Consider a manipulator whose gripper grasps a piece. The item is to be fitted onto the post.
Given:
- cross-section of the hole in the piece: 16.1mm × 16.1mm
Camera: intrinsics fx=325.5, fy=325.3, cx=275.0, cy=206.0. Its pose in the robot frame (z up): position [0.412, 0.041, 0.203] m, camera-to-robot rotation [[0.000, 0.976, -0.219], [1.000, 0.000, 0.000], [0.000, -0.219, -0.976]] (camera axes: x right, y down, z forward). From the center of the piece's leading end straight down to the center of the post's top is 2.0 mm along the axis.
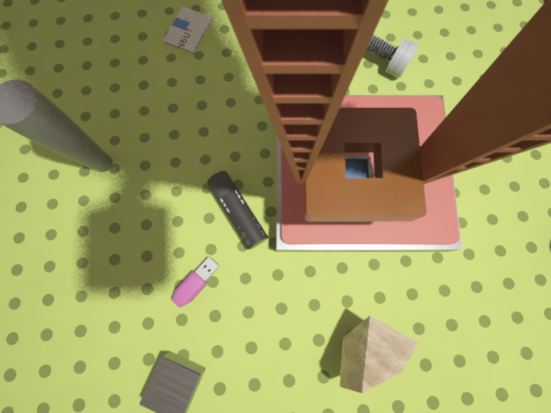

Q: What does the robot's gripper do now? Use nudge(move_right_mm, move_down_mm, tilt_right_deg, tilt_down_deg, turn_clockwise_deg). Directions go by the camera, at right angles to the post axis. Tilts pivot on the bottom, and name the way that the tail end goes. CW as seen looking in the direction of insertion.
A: nudge(0.1, 0.1, 0, 0, 0)
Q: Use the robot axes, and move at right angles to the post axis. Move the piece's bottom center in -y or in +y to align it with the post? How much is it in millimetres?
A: 0 mm
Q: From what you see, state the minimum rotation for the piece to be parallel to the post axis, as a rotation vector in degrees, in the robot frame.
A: [0, 0, 0]
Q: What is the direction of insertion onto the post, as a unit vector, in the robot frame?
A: [0.00, 0.00, -1.00]
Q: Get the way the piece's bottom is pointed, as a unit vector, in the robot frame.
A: [0.00, 0.00, -1.00]
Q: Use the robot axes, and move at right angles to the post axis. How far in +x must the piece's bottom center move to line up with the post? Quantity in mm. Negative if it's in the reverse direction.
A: 0
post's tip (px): (356, 170)
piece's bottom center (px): (357, 168)
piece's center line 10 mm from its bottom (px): (362, 161)
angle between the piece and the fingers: 0.3°
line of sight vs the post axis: 23.3°
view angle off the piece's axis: 23.5°
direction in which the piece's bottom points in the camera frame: [0.00, 0.22, 0.98]
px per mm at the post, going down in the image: 2.0
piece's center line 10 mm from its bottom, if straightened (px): (362, 161)
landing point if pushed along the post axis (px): (356, 170)
